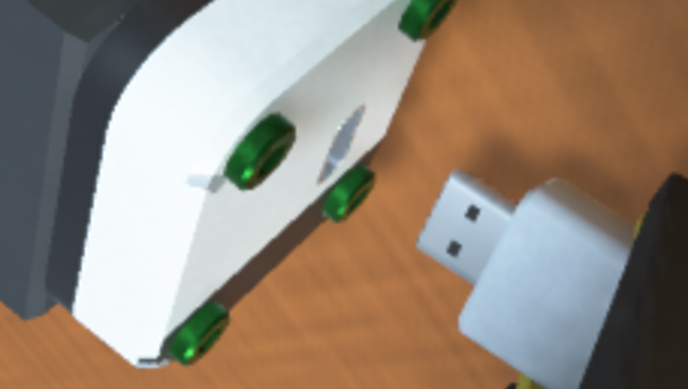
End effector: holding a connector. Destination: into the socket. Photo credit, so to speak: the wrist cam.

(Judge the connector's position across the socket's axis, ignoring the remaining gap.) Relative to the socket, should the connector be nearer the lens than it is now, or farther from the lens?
Nearer
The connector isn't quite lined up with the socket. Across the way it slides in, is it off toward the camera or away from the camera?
away
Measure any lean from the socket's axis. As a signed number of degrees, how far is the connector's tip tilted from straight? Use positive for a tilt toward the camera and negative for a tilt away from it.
-7°
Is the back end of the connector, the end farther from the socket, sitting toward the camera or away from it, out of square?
Toward the camera
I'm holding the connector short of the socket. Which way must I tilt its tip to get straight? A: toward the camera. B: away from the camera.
A
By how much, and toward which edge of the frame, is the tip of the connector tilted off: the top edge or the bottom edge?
5° toward the bottom edge
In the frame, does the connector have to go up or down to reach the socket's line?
It has to go down in the frame.
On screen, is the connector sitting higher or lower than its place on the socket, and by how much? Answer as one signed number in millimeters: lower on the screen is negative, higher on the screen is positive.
+1.0 mm
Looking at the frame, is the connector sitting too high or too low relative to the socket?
Too high
